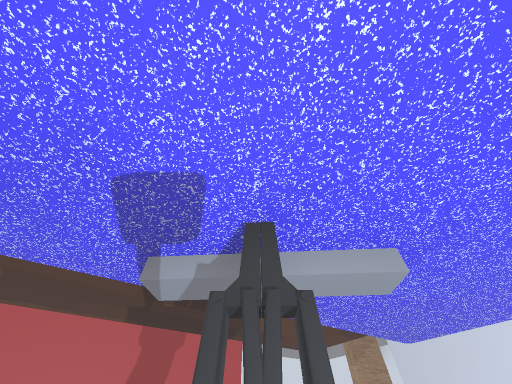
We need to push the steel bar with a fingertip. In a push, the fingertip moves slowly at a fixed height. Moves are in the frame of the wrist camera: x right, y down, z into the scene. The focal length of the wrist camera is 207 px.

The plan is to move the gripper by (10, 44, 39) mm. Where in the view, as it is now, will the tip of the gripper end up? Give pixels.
(271, 273)

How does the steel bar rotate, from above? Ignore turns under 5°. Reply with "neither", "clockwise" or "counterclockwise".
neither
